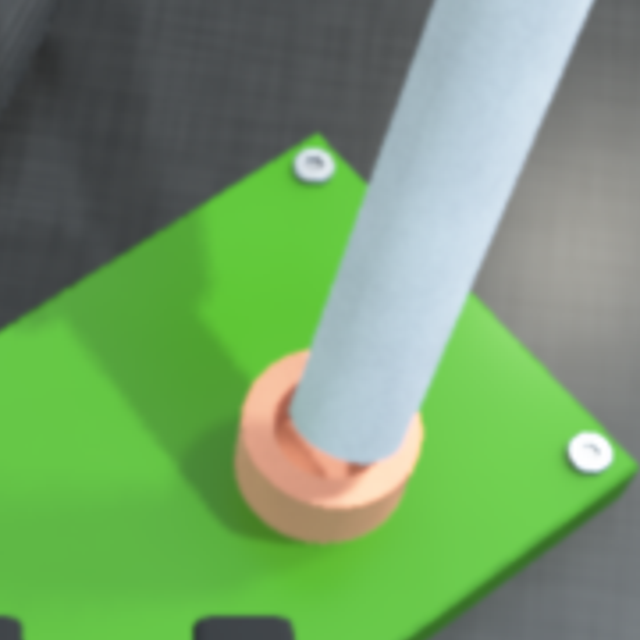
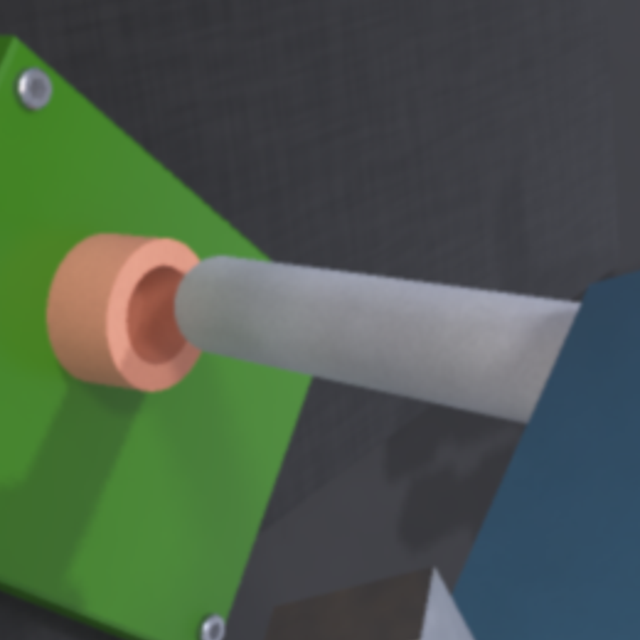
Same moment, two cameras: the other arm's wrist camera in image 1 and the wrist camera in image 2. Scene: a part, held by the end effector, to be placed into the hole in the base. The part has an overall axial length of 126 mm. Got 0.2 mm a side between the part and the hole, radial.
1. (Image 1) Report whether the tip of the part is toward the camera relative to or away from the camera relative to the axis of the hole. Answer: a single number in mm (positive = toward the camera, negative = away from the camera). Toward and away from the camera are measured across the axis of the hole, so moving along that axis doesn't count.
3.6

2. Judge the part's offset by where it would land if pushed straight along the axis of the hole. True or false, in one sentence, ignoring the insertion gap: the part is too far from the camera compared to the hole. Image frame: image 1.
False, it is not too far from the camera.

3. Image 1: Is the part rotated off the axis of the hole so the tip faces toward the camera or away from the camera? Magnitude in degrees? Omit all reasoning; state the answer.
22° toward

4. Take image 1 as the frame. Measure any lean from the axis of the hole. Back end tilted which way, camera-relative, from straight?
Away from the camera.

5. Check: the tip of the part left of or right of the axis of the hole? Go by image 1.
Right

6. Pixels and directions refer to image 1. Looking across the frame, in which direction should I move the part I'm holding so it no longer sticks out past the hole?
To the left.

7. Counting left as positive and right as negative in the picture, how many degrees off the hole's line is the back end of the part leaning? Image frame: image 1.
-4°

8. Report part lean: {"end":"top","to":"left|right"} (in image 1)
{"end":"top","to":"right"}
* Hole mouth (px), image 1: (331, 426)
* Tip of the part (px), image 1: (347, 422)
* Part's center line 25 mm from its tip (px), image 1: (406, 270)
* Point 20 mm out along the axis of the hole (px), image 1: (353, 351)
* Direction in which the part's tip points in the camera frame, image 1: [-0.20, 0.70, 0.69]
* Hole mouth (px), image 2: (161, 315)
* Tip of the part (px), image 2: (219, 304)
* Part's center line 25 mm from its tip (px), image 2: (306, 320)
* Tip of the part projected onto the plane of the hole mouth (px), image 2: (176, 299)
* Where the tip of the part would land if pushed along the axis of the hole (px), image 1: (338, 452)

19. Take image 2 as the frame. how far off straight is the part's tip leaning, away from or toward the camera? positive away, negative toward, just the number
+22°

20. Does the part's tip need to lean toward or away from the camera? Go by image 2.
It needs to lean toward the camera.
